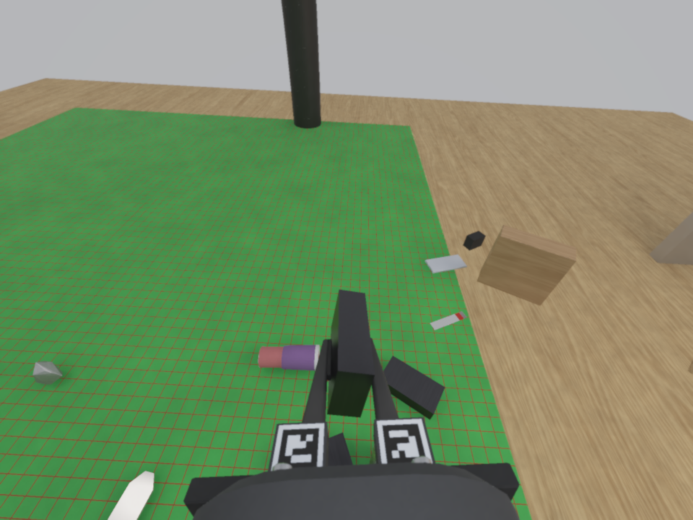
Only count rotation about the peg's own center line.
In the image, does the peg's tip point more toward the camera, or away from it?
away

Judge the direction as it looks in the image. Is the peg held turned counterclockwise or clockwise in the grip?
clockwise

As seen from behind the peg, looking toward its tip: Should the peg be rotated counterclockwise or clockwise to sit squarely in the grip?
counterclockwise
